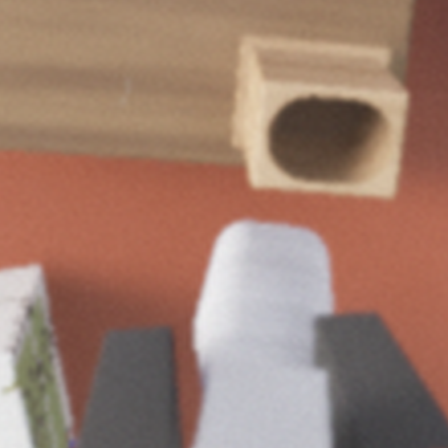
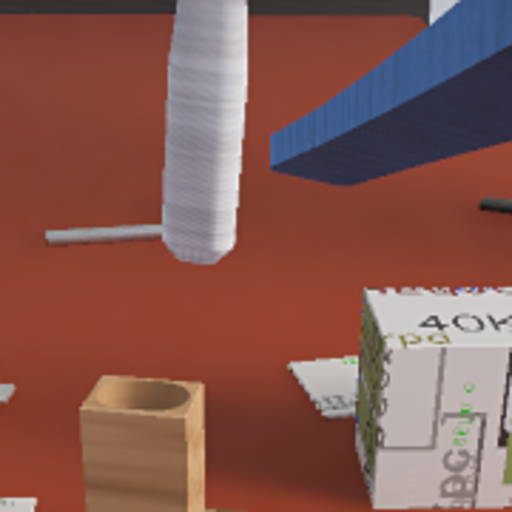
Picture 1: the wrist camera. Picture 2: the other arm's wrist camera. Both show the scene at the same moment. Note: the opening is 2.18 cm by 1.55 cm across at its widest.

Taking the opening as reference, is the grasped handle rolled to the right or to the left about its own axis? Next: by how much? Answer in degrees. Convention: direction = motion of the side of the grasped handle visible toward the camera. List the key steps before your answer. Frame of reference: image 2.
Across its leading end, its midline runs from [175, 253] to [217, 260]
Matched to the opening, that would run from [175, 254] to [217, 260]
So it's rolled about 2° to the left
So: Left, 2 degrees

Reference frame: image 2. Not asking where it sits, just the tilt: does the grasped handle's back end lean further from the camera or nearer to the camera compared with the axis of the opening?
Nearer

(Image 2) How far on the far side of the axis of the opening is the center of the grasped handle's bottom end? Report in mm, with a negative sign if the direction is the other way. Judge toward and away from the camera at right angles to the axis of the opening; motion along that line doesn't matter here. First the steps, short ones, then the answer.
Image 2: leading end at [196, 257], opening at [142, 394]
Image 1: leading end at [272, 252], opening at [330, 140]
Let g be the gap along the axis, d the offset away from image 2's camera, and s the offset to the right in image 2
s ≈ 13.0 mm
In image 2 it looks 30.3 mm out along the axis: 0.9 g + 0.43 d - 0.01 s = 30.3
In image 1 it looks 11.5 mm out along the axis: 0.26 g + 0.93 d - 0.27 s = 11.5
Solving: g = 30.1 mm, d = 7.7 mm
So: 7.7

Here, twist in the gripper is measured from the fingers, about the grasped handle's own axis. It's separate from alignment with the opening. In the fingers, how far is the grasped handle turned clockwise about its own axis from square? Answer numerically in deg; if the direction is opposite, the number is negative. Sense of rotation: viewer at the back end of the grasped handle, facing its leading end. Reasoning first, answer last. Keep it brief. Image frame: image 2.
Across its leading end, its midline runs from [175, 253] to [217, 260]
Square in the fingers, that would run from [175, 255] to [218, 259]
So it's rolled about 10° clockwise
So: 10

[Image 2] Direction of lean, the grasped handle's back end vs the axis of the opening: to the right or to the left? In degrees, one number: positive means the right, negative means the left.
4

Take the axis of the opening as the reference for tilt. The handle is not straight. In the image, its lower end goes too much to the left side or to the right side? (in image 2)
left
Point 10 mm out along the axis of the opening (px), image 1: [336, 155]
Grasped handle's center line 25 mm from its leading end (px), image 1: [268, 295]
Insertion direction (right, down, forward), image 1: [-0.04, -0.43, 0.90]
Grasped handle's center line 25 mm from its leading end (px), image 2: [203, 147]
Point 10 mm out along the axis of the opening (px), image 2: [141, 354]
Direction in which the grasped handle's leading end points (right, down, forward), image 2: [-0.08, 0.82, 0.57]
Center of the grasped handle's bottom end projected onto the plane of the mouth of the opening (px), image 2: [198, 379]
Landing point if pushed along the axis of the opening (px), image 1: [261, 196]
